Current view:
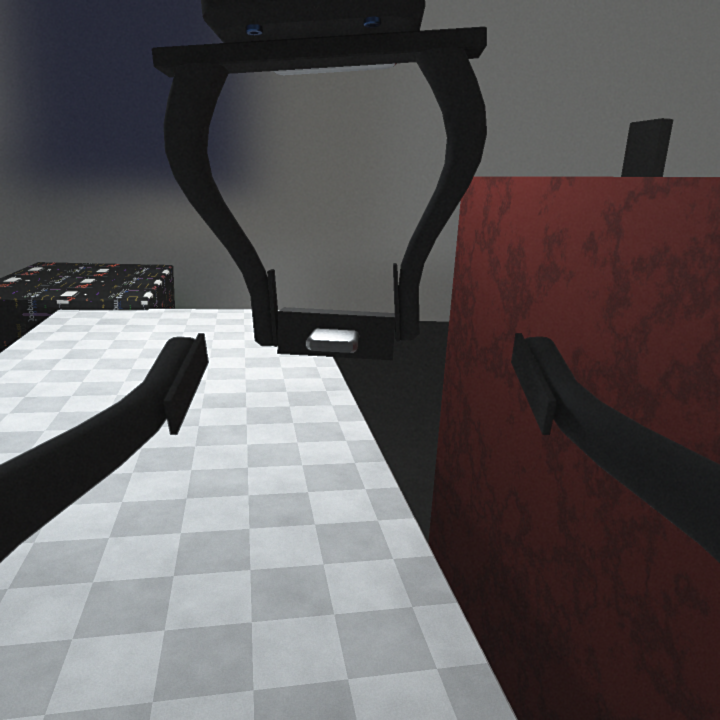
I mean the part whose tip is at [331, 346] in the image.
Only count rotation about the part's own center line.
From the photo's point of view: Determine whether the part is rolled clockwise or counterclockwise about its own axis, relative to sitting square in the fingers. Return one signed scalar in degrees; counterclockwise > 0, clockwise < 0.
-6
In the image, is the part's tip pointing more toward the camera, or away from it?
Toward
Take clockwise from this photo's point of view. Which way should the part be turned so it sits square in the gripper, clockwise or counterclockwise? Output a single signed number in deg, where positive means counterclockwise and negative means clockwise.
+6
